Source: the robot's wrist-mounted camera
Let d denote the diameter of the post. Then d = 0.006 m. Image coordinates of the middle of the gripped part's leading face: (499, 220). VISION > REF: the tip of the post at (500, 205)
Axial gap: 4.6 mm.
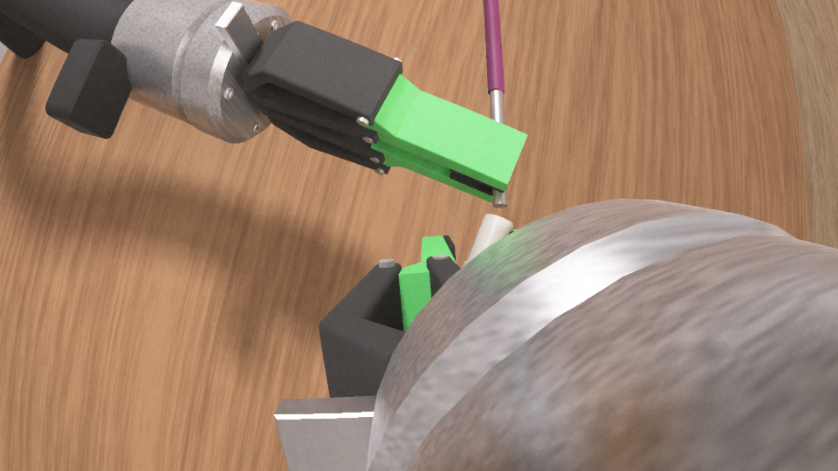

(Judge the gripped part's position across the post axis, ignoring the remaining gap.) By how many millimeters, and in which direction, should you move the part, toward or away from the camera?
4.1 mm toward the camera

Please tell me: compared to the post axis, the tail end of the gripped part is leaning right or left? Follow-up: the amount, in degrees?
21 degrees left

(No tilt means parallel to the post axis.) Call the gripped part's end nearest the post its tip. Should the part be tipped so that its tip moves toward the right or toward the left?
Its tip should move toward the left.

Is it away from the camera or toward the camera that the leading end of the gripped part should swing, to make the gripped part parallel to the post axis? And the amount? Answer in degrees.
1 degree away

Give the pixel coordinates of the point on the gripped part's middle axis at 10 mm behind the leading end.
(490, 242)

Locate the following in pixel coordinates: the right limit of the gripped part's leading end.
(513, 225)

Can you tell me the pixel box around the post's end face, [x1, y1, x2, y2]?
[492, 203, 507, 208]

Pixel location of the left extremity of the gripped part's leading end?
(484, 214)

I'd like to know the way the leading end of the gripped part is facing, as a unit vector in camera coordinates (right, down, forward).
[0.37, -0.92, 0.14]

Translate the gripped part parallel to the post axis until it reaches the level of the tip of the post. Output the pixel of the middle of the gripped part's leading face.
(499, 208)
